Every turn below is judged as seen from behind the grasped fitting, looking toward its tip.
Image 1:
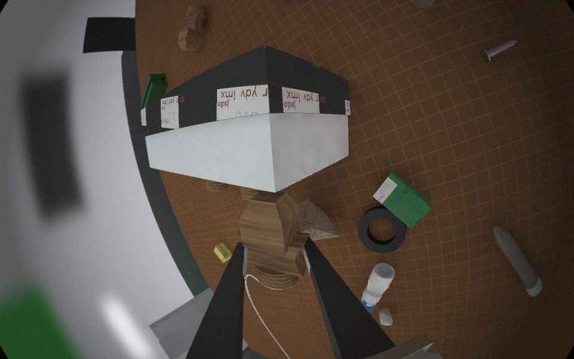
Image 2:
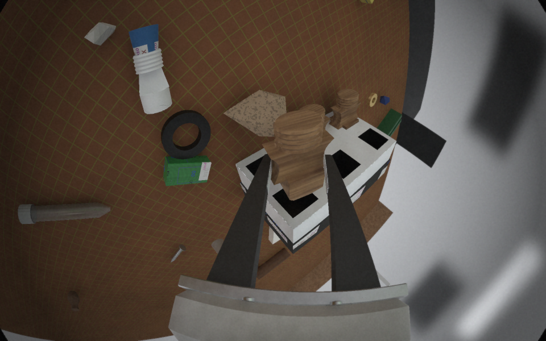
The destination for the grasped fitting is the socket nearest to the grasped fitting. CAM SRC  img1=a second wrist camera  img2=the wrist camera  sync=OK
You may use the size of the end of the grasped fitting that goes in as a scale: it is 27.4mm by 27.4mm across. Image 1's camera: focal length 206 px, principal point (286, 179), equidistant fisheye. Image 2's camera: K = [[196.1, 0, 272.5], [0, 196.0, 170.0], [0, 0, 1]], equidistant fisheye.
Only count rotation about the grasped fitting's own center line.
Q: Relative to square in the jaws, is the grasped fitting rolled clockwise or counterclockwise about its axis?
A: counterclockwise
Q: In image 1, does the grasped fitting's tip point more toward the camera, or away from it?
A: toward
